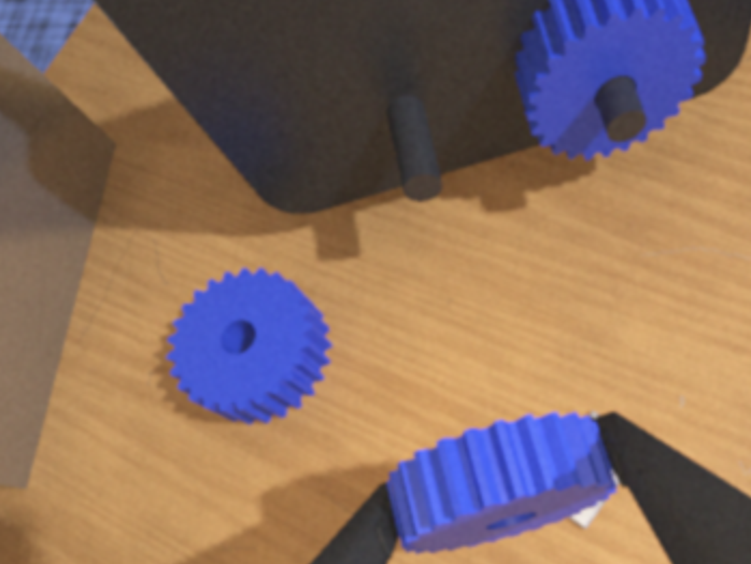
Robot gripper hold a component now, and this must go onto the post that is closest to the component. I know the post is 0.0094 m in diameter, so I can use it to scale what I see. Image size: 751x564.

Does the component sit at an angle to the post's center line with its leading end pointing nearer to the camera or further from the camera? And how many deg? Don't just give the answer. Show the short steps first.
If it were straight, the component would be seen about 75° from end-on
It's seen about 75° from end-on
Its rear end leans 75 - 75 = 0°
Final answer: 0°
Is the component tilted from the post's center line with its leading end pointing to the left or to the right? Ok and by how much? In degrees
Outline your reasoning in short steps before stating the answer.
Leading end at [493, 457]
10 mm back along its center line: [506, 505]
If it were straight, that would be at [504, 506]
The difference has a component of 2.5 px to the right
At about 5.24 px/mm, that's 2.5 / 5.24 = 0.5 mm
Its rear end leans asin(0.5 / 10) = 3° that way, so its leading end points to the left
Final answer: left, 3°
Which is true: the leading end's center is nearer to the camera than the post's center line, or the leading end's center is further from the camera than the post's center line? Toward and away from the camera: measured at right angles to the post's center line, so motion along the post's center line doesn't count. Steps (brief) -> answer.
Leading end at [493, 457], post at [423, 188]
Gap along the axis ≈ 68.8 mm
Pushed straight on, it lands at [427, 170]
Its miss has a component of 17.1 px nearer to the camera
Scale that way ≈ 3.01 px/mm
Offset = 17.1 / 3.01 = 5.7 mm
Final answer: nearer
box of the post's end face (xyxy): [403, 174, 442, 201]
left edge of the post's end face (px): [403, 192]
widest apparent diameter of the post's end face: 40 px
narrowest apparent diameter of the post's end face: 27 px
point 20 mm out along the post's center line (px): [439, 261]
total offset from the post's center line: 6.0 mm
